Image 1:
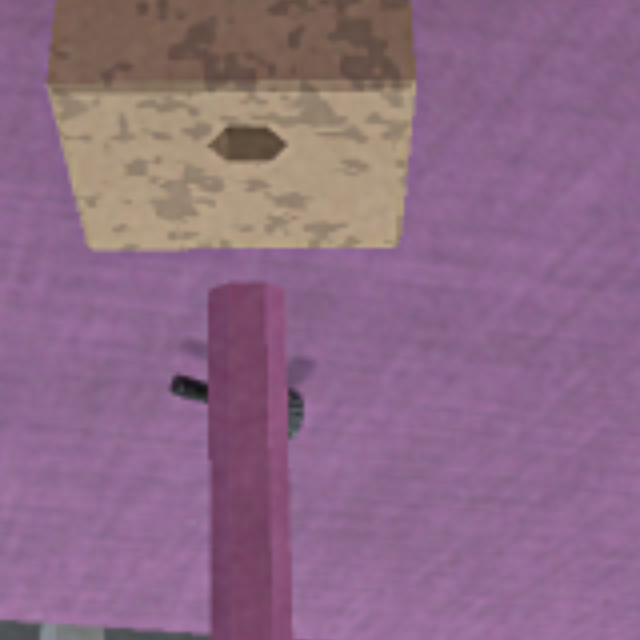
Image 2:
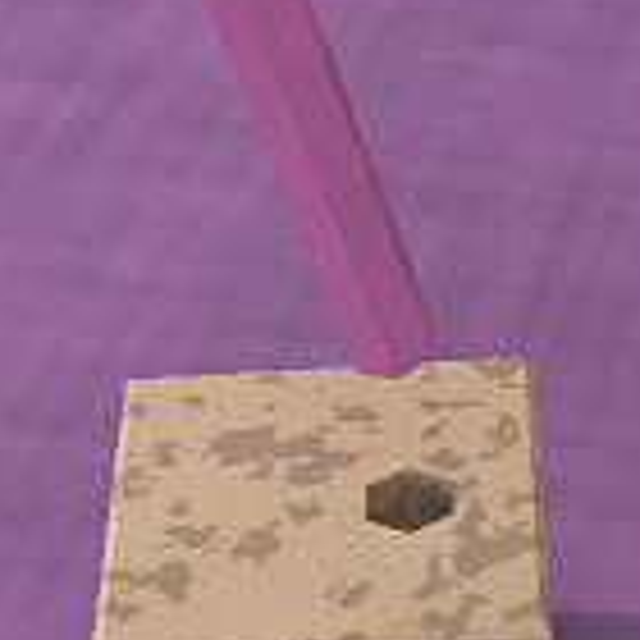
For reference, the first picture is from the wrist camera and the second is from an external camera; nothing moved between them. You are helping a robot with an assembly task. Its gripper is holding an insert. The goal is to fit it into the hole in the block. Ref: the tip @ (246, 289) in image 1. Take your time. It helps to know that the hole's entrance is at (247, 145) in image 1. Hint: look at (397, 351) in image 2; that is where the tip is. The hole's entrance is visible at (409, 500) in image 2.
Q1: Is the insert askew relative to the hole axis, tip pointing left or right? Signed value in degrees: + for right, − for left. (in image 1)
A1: -1
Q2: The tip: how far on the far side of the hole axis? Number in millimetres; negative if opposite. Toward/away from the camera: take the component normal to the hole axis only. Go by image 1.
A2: 0.1
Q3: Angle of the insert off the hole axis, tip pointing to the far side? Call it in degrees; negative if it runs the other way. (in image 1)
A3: -13
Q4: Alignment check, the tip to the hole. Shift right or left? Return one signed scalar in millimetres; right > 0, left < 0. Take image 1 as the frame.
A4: 0.0
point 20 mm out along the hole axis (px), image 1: (246, 327)
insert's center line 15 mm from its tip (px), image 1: (248, 452)
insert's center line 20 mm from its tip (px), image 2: (321, 158)
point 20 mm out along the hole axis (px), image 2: (395, 312)
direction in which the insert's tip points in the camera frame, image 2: [0.16, 0.78, 0.60]
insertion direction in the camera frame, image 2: [-0.07, 0.82, 0.56]
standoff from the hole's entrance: 16.0 mm
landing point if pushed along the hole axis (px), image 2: (408, 500)
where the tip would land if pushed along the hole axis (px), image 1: (247, 145)
